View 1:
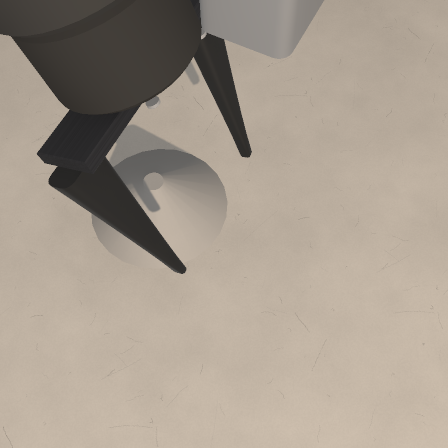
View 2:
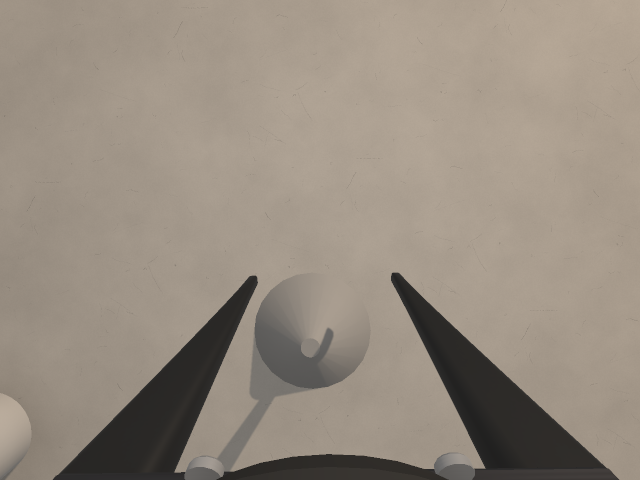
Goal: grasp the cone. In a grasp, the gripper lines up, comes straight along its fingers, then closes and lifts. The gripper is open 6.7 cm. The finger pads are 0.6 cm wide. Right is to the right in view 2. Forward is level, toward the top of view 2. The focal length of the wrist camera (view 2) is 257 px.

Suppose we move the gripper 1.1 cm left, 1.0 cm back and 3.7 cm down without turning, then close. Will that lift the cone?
No.

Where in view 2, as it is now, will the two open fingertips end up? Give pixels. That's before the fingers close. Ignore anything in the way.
(255, 286) and (359, 284)

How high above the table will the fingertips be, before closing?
0.5 cm

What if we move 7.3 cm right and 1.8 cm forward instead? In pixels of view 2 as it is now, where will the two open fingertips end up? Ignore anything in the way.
(403, 243) and (539, 240)

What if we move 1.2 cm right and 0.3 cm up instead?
(281, 280) and (417, 277)

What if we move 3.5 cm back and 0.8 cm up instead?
(253, 357) and (395, 354)

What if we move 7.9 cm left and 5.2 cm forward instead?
(102, 177) and (234, 173)

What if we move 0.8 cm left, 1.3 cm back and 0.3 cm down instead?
(244, 303) and (374, 300)
